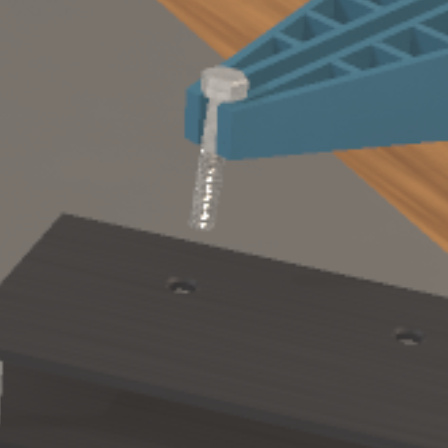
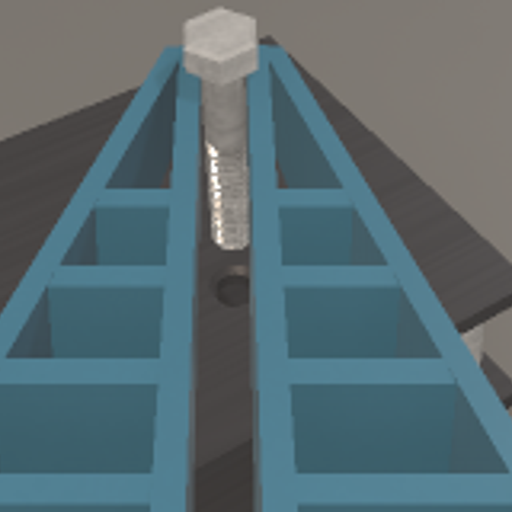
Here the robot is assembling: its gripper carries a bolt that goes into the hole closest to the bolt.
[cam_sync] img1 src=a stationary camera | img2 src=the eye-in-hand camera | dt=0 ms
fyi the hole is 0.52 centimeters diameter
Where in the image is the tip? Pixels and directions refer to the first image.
(201, 224)
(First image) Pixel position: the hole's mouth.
(182, 284)
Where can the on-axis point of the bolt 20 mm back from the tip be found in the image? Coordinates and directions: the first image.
(217, 127)
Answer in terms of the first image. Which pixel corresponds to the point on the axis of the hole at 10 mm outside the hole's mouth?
(187, 237)
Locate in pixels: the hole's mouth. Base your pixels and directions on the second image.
(235, 286)
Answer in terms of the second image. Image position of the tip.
(233, 234)
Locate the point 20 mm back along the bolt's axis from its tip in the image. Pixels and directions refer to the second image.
(224, 106)
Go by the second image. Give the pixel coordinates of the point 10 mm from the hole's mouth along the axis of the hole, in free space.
(233, 225)
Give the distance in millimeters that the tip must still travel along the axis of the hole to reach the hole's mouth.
12 mm
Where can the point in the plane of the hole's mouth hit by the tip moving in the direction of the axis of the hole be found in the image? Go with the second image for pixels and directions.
(235, 307)
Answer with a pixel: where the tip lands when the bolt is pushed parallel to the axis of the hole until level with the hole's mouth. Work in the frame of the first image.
(195, 280)
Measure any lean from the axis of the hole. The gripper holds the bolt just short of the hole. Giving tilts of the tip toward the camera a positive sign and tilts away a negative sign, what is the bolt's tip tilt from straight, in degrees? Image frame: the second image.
-3.0°
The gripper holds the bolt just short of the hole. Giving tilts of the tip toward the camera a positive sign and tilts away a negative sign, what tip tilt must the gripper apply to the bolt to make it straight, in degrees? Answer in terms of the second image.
+3.0°
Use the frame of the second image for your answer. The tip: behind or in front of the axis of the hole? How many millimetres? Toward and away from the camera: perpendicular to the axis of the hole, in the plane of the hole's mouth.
in front, 3 mm
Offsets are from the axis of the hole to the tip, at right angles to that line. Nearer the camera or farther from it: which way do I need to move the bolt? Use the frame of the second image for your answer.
Farther from it.
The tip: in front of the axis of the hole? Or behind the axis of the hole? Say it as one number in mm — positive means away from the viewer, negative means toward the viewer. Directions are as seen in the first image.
2
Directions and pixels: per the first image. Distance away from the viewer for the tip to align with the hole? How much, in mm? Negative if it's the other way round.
-2
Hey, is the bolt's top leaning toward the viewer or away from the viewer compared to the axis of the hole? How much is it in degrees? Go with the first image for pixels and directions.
away, 1.0 degrees
